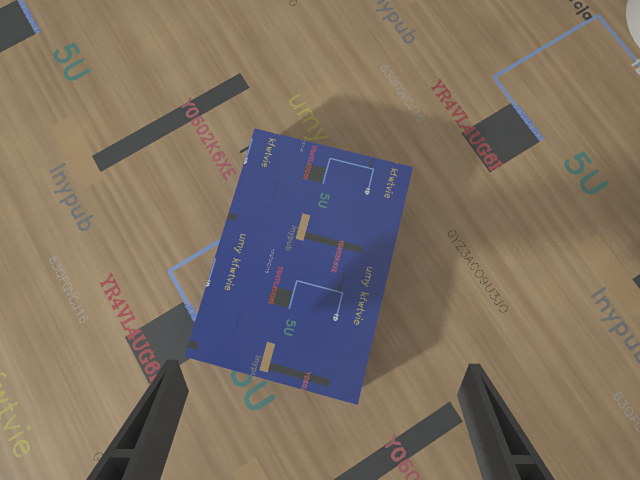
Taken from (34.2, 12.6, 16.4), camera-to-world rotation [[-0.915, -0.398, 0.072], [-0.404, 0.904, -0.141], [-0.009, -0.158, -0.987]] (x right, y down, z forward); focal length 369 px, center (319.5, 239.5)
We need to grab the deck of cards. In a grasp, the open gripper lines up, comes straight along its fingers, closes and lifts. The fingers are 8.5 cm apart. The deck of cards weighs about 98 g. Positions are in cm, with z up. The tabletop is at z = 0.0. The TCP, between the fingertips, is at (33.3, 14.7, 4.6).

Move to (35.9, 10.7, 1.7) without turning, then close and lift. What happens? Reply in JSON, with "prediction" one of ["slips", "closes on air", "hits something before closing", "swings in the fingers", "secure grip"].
{"prediction": "secure grip"}

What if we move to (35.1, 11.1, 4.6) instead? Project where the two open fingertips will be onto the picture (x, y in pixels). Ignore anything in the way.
(185, 244) and (449, 247)

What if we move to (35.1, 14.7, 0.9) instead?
(178, 338) and (386, 341)
